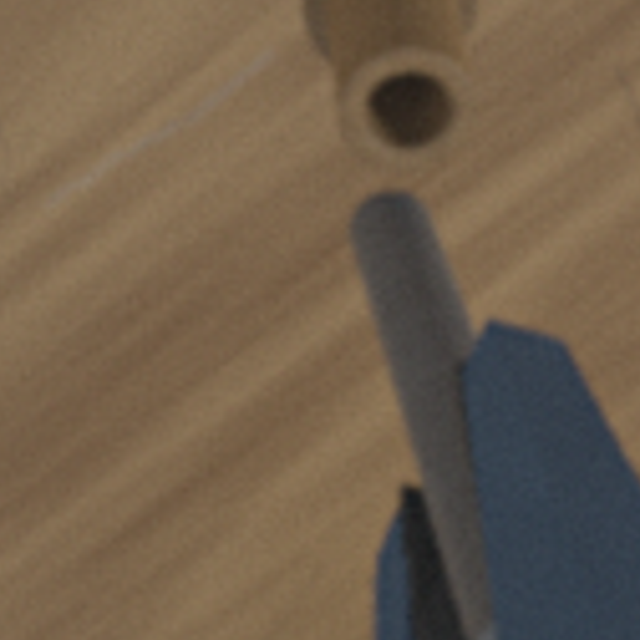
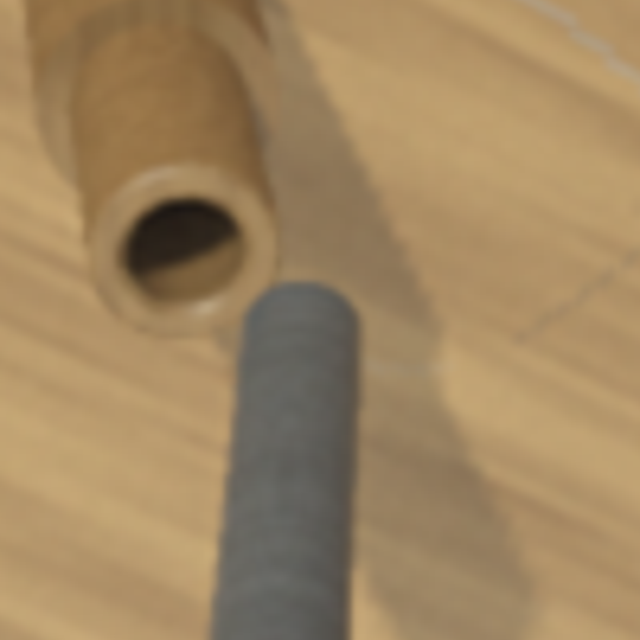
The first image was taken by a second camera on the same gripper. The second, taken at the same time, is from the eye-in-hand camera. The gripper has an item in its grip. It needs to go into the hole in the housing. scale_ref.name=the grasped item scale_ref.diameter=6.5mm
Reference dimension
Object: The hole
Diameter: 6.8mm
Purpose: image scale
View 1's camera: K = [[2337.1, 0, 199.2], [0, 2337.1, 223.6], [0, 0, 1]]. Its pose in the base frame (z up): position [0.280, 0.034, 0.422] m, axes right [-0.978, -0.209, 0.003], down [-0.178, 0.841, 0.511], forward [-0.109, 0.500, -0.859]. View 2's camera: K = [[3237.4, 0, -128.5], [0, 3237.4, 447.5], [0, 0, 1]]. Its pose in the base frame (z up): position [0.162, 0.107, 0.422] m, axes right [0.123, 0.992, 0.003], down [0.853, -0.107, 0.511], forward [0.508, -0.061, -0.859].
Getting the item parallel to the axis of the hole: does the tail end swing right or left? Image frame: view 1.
left

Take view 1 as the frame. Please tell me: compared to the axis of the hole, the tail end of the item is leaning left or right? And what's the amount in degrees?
right, 4 degrees

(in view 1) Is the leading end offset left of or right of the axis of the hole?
left

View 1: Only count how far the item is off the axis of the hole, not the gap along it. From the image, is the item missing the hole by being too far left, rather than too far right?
Yes

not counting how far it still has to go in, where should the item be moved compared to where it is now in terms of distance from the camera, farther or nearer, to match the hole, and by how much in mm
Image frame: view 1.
nearer, 4.7 mm

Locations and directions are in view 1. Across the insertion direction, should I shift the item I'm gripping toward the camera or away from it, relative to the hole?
I should shift it toward the camera.

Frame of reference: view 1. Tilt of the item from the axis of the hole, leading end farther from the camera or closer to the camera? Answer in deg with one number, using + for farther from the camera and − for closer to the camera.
+7

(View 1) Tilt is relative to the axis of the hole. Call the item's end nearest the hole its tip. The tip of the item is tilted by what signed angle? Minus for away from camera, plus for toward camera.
-7°
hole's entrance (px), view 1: [408, 114]
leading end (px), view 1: [390, 229]
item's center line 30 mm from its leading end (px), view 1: [452, 411]
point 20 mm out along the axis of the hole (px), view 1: [431, 248]
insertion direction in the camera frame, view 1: [0.00, -0.51, 0.86]
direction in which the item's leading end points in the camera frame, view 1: [-0.06, -0.38, 0.92]
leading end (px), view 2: [301, 334]
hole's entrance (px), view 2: [185, 256]
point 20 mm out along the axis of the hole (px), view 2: [219, 439]
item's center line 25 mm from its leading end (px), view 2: [283, 586]
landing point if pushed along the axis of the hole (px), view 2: [283, 257]
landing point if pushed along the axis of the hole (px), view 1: [382, 171]

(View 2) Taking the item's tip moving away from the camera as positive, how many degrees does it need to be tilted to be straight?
-2°

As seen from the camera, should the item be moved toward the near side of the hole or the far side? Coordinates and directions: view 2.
near

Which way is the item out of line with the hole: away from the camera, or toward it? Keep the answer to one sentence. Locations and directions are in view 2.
It is out of line away from the camera.
